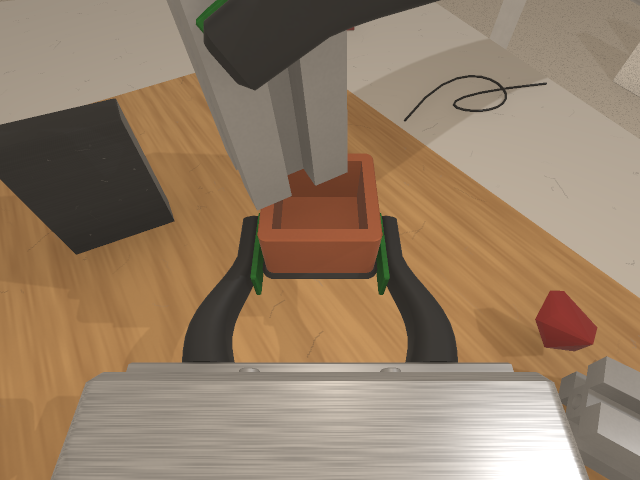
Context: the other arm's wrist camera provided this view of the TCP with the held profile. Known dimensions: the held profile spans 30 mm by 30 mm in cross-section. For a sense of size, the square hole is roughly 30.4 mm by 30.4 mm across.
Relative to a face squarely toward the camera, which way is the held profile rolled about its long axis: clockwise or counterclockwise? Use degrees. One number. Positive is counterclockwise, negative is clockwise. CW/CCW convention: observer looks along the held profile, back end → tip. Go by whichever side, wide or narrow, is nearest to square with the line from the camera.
15

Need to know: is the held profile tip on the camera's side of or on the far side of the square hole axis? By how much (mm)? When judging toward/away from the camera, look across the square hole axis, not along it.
Far side, 5.4 mm

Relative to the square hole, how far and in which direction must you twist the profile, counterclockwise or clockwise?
Twist it 27° clockwise.

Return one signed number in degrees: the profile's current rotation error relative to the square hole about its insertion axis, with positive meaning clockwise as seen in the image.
-27

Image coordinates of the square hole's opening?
(319, 192)

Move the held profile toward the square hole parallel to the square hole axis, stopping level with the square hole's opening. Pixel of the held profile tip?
(286, 182)

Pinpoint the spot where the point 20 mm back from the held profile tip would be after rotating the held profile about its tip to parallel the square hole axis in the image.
(277, 105)

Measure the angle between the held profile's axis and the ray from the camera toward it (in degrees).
48°

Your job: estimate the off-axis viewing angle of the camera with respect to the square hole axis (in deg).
41°

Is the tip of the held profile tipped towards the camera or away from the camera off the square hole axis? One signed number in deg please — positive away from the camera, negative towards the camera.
0

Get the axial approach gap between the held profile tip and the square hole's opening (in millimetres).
10.3 mm

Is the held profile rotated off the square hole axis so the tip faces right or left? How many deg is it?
Right, 4°

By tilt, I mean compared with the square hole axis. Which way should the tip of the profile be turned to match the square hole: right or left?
Left
